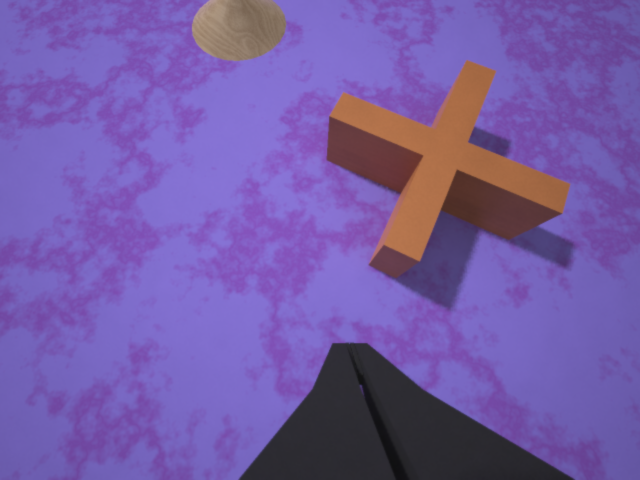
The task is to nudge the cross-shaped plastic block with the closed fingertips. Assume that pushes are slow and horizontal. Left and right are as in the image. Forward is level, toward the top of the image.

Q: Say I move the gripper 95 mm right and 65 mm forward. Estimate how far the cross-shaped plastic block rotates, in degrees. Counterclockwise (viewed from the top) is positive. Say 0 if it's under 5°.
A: 16
